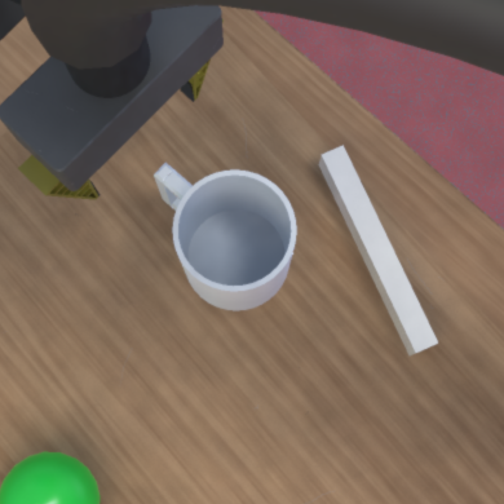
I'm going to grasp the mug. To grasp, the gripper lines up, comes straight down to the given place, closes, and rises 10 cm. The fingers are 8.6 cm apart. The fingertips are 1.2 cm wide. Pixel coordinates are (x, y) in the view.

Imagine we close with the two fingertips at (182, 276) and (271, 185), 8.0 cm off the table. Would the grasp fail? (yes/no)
no
